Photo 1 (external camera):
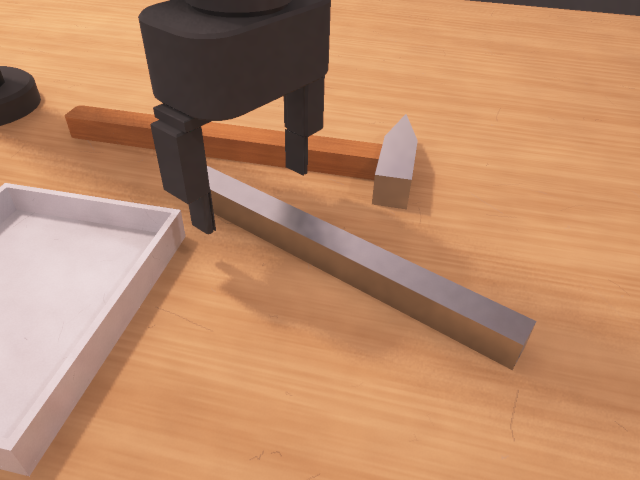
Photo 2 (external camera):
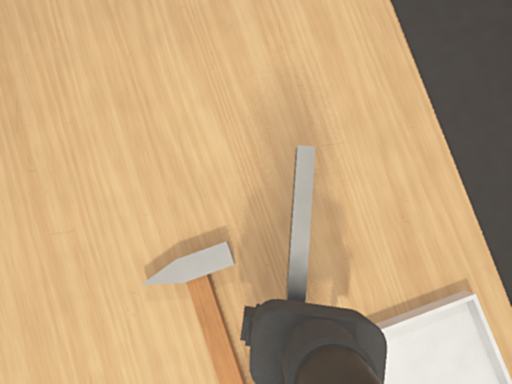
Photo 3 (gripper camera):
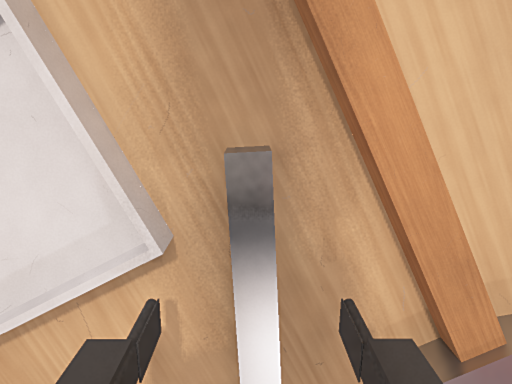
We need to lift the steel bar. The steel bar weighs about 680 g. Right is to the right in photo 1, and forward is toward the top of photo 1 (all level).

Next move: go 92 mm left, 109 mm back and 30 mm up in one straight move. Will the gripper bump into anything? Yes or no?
No
